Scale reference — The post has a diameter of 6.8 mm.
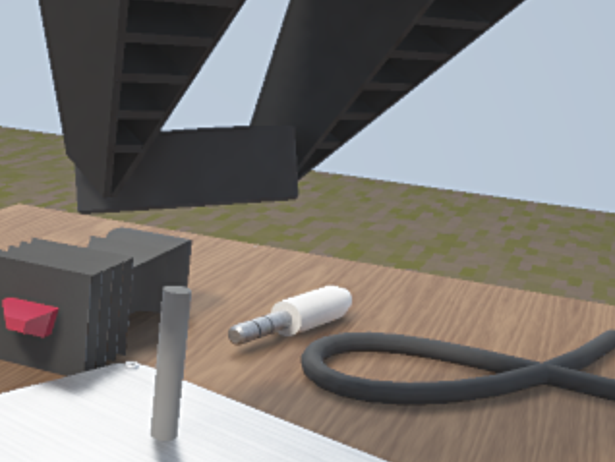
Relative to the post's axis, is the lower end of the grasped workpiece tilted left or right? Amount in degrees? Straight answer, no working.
right, 9 deg

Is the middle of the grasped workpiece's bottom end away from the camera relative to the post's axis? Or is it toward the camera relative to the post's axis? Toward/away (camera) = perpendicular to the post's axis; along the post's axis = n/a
toward

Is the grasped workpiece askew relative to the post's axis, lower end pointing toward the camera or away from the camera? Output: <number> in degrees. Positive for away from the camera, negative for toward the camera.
-11

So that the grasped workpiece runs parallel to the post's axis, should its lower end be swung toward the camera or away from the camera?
away

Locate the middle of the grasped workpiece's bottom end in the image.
(187, 207)

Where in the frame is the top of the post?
(177, 289)

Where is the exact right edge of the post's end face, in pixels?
(191, 291)

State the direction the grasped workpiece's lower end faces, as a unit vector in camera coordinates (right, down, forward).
[0.07, 1.00, 0.05]

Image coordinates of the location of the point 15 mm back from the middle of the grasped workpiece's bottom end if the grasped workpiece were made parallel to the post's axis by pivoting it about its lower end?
(194, 140)

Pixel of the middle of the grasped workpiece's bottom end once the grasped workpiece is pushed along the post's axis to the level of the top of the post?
(178, 302)

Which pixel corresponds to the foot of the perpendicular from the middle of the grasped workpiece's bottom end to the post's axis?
(186, 197)
